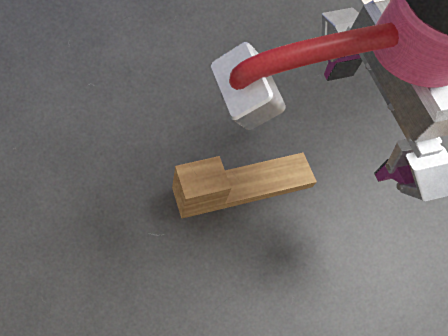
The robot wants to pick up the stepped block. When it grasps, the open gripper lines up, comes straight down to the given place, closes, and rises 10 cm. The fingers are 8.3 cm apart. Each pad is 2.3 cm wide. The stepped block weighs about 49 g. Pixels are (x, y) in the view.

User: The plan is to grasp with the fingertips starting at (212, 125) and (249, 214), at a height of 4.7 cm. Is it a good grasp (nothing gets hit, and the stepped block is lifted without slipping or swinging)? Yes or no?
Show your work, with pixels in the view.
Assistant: Way in: clear.
Between the pads: nothing. They close 0.3 cm short of it.
Answer: No
